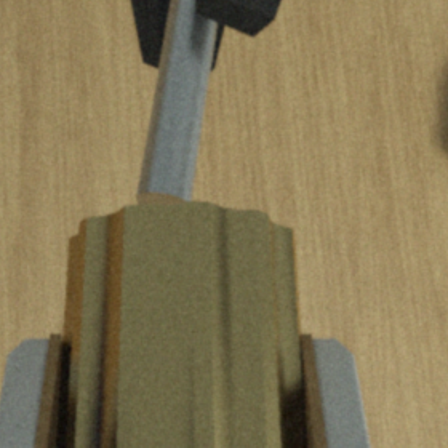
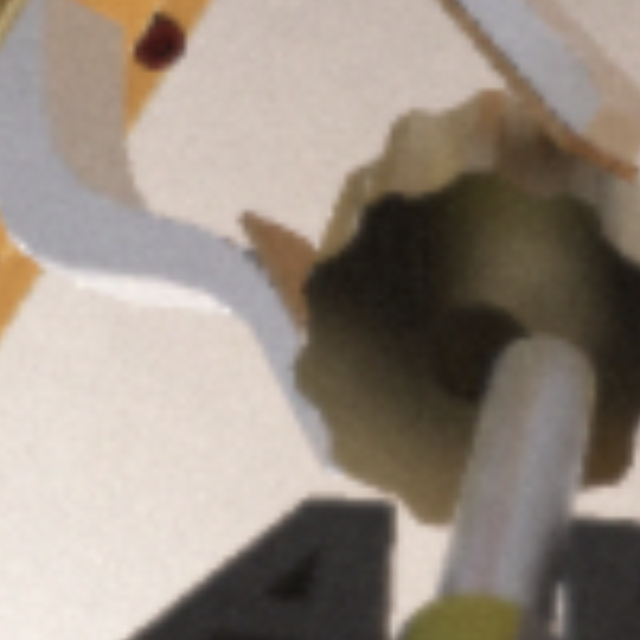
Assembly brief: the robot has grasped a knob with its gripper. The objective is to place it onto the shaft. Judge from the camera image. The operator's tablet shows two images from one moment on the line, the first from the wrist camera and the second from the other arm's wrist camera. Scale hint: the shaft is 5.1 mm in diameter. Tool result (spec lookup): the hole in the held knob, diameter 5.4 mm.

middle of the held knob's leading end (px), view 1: [182, 240]
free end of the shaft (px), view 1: [163, 203]
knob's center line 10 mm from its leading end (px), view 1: [182, 361]
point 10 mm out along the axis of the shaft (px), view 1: [145, 312]
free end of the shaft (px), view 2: [543, 384]
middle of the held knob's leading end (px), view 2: [480, 354]
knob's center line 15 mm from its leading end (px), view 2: [490, 275]
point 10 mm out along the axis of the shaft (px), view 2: [560, 304]
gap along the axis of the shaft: 4.2 mm
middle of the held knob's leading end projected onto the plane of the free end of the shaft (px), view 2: [470, 389]
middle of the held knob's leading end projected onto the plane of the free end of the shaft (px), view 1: [188, 195]
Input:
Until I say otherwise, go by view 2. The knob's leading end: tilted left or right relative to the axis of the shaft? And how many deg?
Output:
3° right
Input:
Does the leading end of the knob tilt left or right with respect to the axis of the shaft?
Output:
right
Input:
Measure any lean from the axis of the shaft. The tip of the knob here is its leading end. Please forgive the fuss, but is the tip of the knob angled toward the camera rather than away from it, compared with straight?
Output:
Yes
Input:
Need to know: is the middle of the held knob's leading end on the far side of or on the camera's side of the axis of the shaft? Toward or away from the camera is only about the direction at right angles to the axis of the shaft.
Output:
far side
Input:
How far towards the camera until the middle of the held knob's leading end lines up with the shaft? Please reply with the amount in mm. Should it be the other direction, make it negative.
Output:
1.3
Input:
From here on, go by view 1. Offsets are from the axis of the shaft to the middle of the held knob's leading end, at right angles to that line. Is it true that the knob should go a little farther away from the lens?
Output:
Yes
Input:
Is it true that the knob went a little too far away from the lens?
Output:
No
